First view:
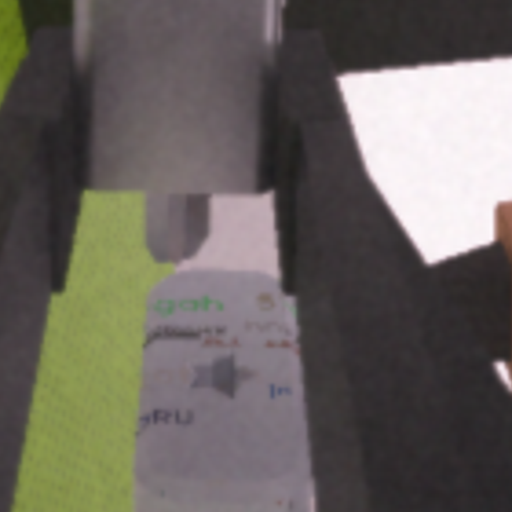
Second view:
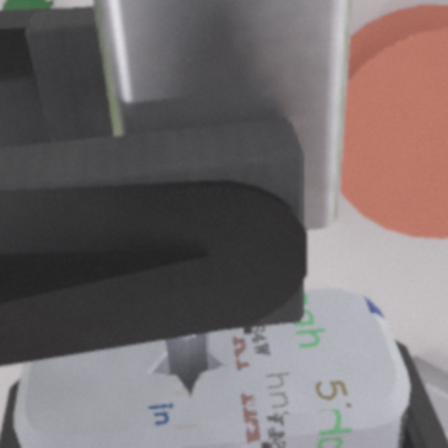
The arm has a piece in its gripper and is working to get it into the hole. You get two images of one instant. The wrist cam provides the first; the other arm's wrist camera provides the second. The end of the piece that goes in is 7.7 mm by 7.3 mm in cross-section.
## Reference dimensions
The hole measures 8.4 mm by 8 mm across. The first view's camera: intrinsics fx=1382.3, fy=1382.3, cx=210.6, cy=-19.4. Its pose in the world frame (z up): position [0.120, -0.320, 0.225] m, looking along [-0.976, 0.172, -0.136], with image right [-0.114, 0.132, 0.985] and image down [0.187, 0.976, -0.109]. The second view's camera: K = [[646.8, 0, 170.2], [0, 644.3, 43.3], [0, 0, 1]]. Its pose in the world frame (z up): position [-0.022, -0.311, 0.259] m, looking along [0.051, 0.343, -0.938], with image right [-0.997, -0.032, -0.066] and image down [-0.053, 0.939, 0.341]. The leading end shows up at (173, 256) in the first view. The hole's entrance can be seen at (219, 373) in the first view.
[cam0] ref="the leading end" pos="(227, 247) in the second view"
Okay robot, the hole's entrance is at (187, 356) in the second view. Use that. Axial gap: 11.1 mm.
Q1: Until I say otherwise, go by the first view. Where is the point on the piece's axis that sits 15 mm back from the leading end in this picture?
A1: (176, 134)

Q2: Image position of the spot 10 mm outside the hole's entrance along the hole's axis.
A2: (220, 294)

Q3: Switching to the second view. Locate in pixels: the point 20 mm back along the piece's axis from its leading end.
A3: (220, 106)

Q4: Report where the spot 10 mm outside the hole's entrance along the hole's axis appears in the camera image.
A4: (179, 297)

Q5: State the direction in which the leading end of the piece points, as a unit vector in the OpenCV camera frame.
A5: [0.08, 0.86, 0.50]

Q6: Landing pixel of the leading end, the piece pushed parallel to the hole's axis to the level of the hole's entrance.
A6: (232, 312)

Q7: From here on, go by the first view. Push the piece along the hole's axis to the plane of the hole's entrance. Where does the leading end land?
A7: (172, 343)

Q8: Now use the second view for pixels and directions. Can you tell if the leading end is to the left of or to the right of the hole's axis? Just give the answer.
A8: Right

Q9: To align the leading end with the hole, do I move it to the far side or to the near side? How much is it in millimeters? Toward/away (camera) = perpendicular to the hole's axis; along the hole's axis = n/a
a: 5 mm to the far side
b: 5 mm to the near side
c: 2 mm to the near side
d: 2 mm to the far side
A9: b

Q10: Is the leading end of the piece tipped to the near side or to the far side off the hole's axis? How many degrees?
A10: 1 degree to the far side

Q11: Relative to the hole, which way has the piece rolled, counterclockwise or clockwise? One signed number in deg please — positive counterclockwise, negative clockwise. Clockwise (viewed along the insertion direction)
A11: 0
